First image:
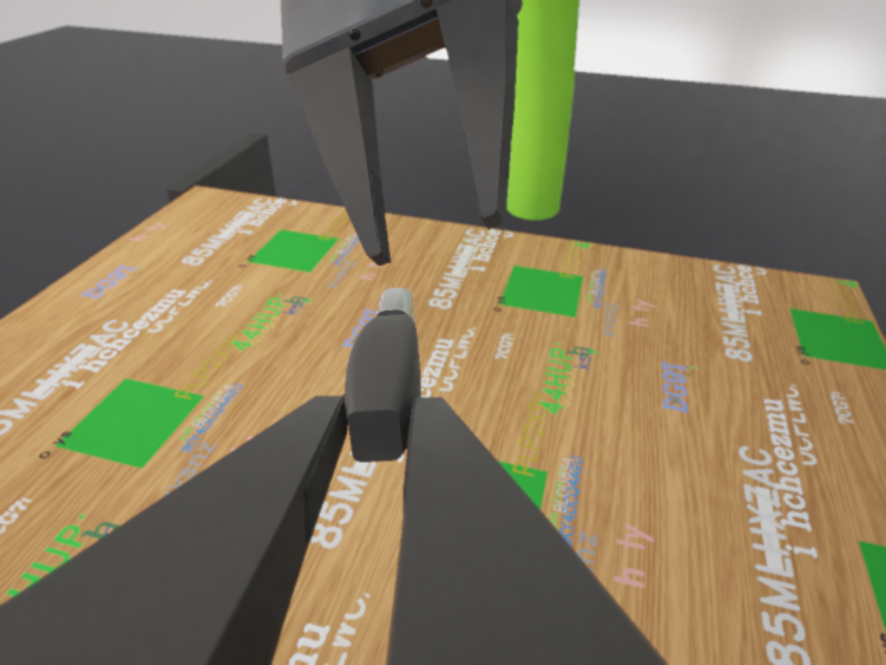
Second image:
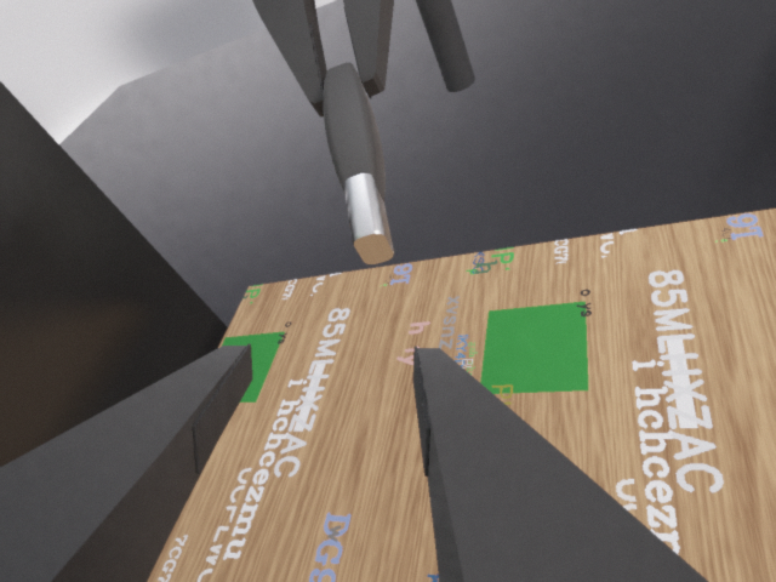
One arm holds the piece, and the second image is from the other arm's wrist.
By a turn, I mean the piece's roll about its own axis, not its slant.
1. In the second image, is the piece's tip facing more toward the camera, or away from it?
Toward
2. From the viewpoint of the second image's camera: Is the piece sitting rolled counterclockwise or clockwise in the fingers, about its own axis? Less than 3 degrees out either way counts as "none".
Clockwise
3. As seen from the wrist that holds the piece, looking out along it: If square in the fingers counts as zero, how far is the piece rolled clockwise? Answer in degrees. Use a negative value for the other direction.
-5
